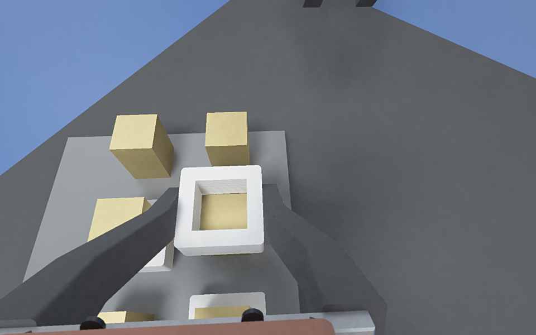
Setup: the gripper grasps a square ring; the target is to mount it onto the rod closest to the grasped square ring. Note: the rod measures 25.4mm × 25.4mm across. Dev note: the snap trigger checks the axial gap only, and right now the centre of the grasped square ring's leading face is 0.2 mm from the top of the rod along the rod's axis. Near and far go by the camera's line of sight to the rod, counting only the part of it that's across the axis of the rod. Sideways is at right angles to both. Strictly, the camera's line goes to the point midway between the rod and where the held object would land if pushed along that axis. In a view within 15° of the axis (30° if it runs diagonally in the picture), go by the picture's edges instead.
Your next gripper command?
It's lined up and straight, so slide it straight on.
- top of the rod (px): (224, 215)
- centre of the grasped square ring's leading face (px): (224, 215)
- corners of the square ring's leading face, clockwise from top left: (189, 182), (261, 180), (264, 252), (183, 256)
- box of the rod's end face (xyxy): [199, 193, 248, 240]
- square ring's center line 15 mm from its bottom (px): (221, 205)
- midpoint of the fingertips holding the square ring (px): (223, 199)
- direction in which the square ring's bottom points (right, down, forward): [-0.01, 0.46, 0.89]
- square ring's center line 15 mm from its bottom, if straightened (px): (221, 205)
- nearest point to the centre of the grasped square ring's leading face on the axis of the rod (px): (224, 215)
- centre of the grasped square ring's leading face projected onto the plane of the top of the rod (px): (224, 215)
